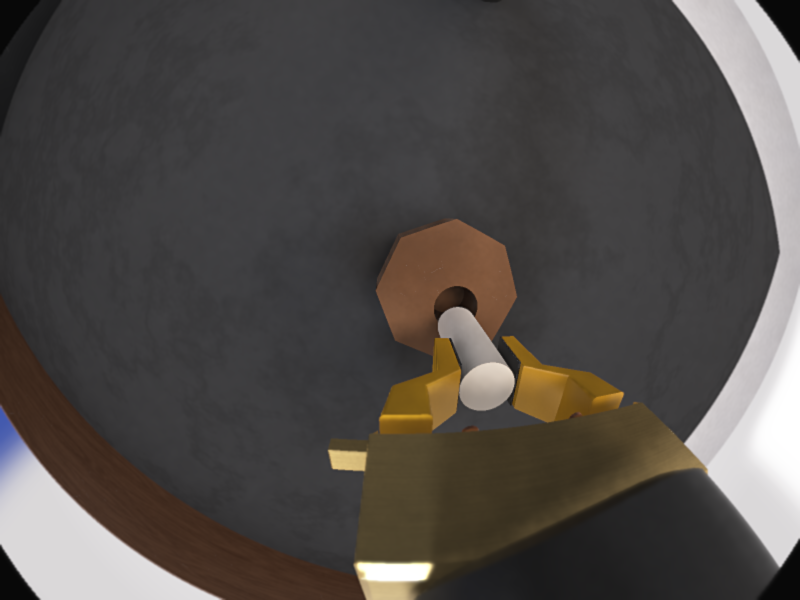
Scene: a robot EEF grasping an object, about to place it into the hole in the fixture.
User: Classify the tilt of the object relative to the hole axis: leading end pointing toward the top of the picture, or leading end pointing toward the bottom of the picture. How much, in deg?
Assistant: 0°
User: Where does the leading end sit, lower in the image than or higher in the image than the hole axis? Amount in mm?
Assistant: 9 mm lower
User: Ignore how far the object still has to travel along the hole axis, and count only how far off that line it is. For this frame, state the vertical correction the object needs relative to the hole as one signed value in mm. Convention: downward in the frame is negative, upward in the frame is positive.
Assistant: +9 mm
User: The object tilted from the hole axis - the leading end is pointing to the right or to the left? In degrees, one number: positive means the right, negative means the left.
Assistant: 2
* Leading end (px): (456, 325)
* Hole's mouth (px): (456, 308)
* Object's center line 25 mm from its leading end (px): (465, 342)
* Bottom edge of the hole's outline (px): (454, 329)
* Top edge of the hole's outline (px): (457, 286)
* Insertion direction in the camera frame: [-0.04, -0.29, 0.96]
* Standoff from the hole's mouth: 6 mm
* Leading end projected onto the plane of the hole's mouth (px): (454, 322)
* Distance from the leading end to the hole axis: 9 mm
